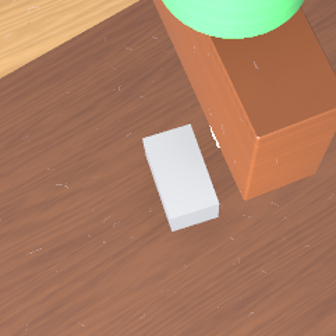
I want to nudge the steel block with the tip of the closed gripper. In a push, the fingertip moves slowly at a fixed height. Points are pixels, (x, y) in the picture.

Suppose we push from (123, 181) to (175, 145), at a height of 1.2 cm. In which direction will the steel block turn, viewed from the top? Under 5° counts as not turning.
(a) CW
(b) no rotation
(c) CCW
a
